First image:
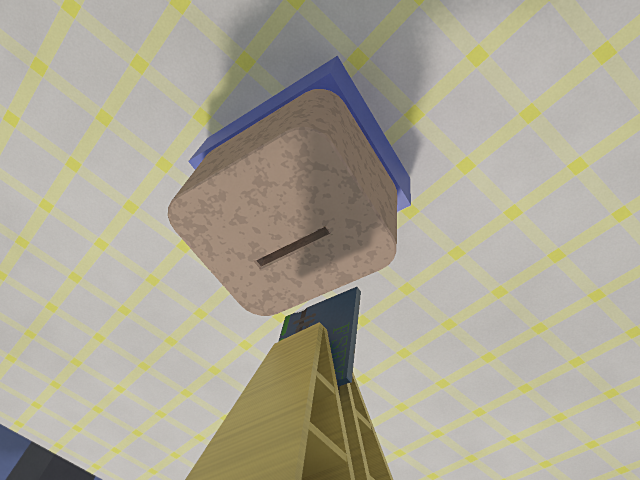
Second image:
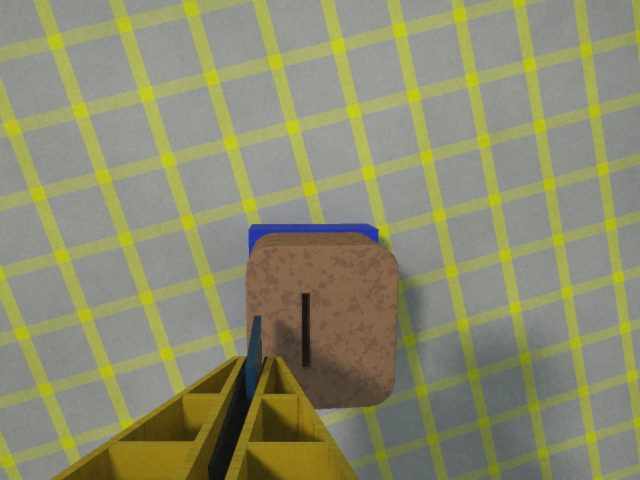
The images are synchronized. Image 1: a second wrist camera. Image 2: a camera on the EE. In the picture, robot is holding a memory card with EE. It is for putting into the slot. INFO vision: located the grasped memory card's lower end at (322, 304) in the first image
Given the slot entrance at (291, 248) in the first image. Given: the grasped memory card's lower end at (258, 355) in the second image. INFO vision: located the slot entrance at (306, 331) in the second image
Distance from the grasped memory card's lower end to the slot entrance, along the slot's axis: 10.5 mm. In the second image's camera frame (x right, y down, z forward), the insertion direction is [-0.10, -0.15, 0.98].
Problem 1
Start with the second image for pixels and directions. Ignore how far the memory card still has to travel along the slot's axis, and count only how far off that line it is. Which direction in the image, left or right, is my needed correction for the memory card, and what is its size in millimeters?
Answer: Right, 14.6 mm

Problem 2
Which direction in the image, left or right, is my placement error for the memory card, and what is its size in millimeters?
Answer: Left, 14.6 mm

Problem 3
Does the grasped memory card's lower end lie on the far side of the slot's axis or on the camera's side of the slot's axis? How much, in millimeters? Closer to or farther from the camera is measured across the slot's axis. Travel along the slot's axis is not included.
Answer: Far side, 2.2 mm

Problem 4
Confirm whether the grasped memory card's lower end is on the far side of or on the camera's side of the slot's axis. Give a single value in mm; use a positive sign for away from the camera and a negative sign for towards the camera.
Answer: 2.2

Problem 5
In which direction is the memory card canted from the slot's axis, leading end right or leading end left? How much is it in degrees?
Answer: 0°
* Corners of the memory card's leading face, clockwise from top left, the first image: (285, 316), (357, 285), (361, 291), (289, 320)
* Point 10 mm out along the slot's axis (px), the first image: (285, 269)
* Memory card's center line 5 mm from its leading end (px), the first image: (319, 315)
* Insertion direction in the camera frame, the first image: [0.12, -0.55, 0.83]
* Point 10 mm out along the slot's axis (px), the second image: (308, 344)
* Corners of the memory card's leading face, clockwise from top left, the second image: (254, 315), (261, 315), (262, 393), (255, 394)
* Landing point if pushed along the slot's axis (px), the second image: (260, 340)
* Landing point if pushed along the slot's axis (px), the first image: (326, 281)

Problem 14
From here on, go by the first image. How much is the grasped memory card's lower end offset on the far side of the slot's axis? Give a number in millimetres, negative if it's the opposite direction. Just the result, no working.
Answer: 8.4

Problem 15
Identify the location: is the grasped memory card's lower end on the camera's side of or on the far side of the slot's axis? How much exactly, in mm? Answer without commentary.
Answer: Far side, 8.4 mm
